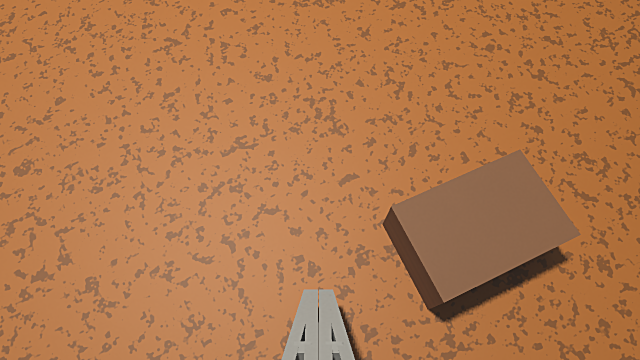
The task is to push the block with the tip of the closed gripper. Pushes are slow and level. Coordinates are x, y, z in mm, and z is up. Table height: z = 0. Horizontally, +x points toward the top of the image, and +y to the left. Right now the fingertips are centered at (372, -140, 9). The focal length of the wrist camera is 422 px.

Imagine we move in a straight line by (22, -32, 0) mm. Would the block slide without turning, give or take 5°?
No
